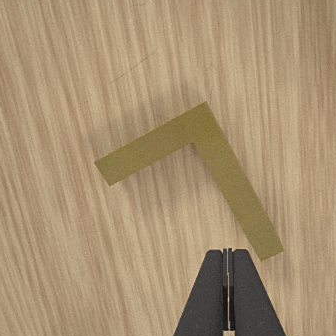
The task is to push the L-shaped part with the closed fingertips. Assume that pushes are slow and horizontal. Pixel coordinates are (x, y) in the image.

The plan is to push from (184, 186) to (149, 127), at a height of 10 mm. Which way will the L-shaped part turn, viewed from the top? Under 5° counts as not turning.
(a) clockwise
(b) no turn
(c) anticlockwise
a
